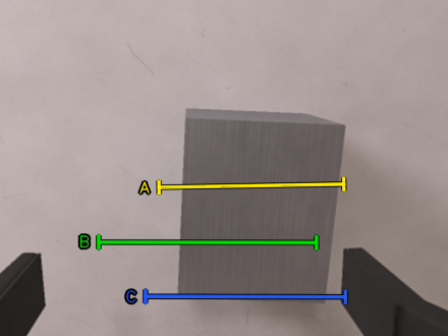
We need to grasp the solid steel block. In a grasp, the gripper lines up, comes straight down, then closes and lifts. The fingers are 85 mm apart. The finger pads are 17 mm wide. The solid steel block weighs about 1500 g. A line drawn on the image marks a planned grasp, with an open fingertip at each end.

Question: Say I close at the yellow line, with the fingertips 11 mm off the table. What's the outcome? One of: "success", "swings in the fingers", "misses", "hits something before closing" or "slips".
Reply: success
